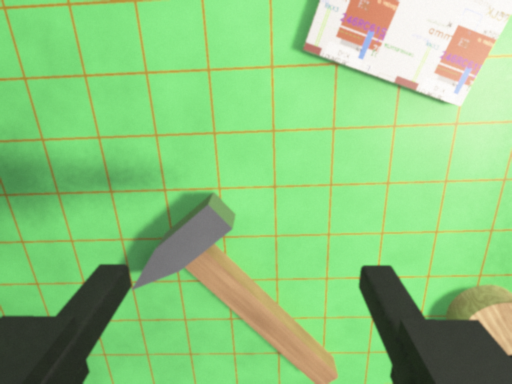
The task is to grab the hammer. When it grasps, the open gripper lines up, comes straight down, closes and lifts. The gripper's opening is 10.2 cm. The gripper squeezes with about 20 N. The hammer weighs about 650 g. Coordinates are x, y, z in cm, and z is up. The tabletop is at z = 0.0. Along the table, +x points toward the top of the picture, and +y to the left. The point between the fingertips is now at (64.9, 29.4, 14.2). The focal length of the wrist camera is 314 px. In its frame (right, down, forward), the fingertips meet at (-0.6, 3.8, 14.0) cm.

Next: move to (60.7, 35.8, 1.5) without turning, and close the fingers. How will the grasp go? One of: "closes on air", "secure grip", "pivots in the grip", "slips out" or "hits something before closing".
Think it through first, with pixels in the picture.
Open fingertips: (123, 226) and (238, 226)
Their height above the table: 1.5 cm
Way in: clear.
The fingers overlap it by 1.4 cm from their tips.
Width at the pads: 4.4 cm
Once gripped, the pads press on it about 20° from head-on.
Weight: about 650 g
Center of mass: (195, 248), 2.5 cm horizontally from the middle of where it's gripped
That's more twist than the pads can resist.
Answer: pivots in the grip
